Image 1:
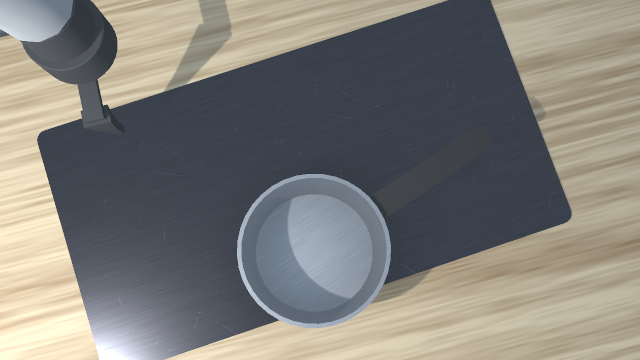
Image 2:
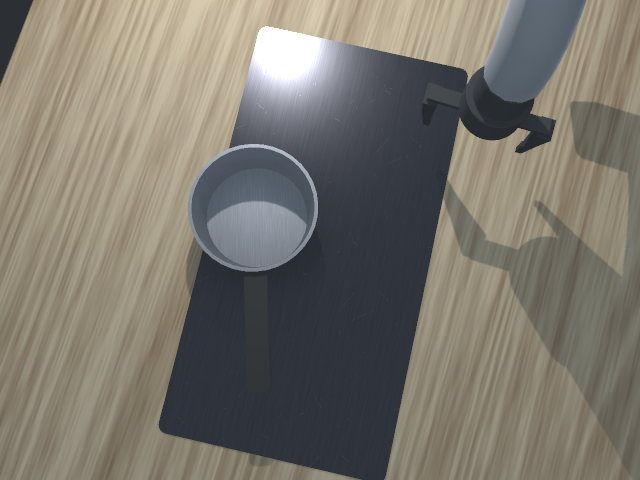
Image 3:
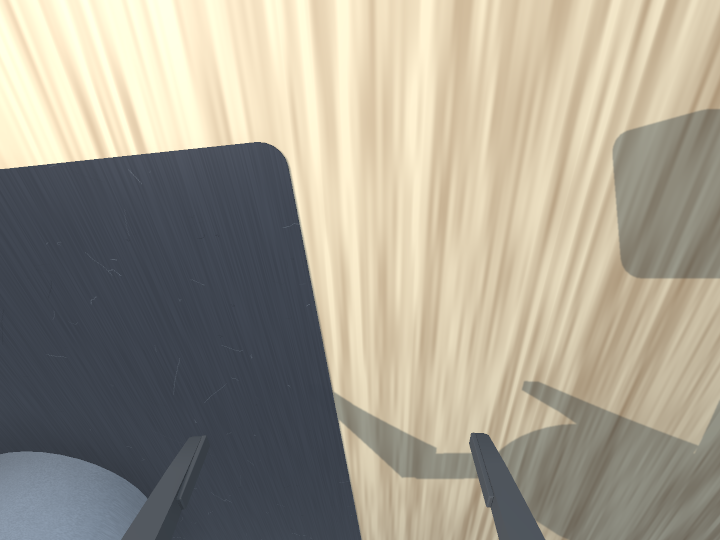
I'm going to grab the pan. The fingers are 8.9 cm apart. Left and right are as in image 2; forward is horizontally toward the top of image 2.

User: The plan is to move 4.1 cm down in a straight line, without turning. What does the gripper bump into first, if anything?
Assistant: Nothing
